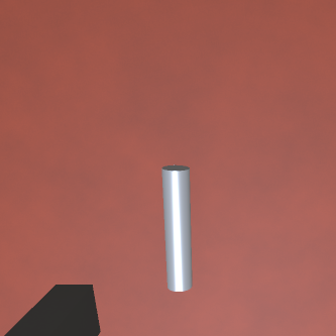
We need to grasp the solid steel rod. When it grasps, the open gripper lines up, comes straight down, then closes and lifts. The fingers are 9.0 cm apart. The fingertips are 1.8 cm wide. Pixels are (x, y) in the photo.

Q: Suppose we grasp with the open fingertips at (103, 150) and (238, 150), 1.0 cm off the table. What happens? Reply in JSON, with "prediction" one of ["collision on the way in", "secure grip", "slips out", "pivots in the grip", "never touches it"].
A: {"prediction": "never touches it"}
